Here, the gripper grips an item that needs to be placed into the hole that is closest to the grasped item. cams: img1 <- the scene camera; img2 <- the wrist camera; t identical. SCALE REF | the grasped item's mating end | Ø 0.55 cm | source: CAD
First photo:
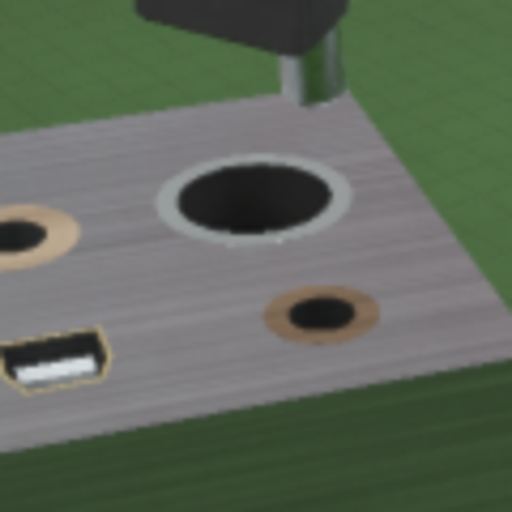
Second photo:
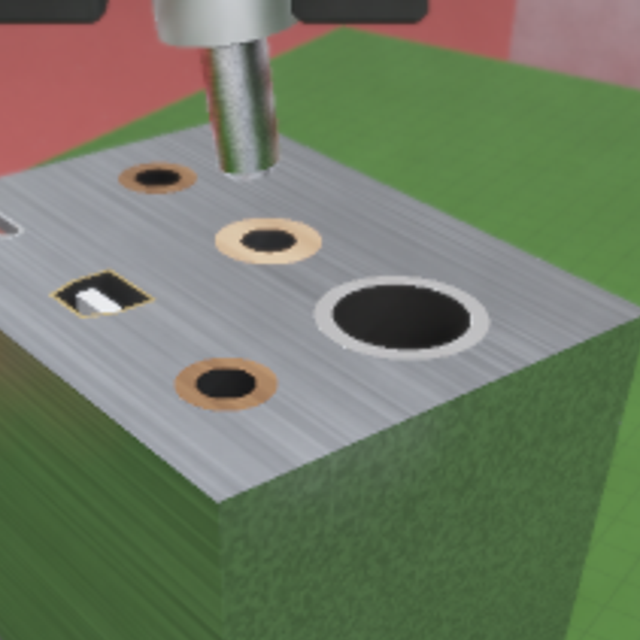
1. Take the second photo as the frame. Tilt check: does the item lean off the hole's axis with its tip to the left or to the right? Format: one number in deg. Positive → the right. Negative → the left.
8

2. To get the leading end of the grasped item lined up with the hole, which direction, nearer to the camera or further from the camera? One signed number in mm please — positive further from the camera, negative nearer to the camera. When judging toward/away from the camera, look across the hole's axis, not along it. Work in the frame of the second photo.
-0.9

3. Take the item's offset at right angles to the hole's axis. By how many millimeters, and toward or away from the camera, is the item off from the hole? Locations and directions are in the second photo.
0.9 mm away from the camera.
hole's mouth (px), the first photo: (321, 314)
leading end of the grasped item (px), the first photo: (315, 95)
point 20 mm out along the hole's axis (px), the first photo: (314, 102)
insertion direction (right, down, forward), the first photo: [0.02, 0.93, 0.36]
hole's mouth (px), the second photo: (226, 383)
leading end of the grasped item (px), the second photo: (250, 172)
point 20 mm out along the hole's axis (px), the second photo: (219, 168)
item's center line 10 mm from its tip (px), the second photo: (232, 39)
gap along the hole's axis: 19.4 mm
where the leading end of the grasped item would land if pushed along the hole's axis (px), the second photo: (253, 378)
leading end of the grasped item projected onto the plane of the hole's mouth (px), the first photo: (322, 298)

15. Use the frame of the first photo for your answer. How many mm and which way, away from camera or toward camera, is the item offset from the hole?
2.8 mm away from the camera.
